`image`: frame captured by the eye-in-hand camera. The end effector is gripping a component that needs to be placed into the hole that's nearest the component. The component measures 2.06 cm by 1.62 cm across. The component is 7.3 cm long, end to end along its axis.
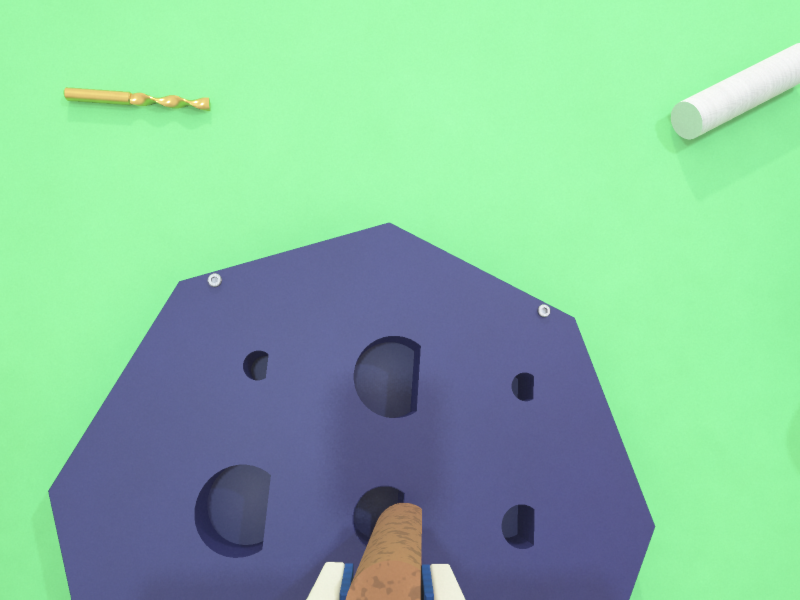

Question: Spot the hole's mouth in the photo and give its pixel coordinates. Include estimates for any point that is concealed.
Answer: [384, 518]
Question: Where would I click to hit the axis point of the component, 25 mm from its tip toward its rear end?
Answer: [401, 553]
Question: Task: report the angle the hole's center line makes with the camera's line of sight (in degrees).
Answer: 11 degrees
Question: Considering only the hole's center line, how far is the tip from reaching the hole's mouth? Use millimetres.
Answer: Hard to tell from nearly end-on: about 3 to 25 mm. A side view would settle it.
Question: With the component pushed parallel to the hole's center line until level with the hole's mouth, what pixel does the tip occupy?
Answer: [402, 530]
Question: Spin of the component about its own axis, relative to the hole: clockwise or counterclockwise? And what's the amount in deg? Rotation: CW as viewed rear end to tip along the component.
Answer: counterclockwise, 3 degrees
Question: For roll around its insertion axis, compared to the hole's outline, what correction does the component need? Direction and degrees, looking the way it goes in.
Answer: Clockwise 3°
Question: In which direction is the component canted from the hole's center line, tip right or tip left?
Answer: right
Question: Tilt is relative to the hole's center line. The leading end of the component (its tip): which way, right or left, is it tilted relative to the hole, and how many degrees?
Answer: Right, 9°
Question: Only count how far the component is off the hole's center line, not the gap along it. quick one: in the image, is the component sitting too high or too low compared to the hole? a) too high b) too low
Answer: b
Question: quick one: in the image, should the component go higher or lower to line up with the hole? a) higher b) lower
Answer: a
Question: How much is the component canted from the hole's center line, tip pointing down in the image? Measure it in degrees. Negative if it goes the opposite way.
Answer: -1
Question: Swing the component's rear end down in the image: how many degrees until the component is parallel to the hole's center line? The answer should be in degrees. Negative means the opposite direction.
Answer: -1
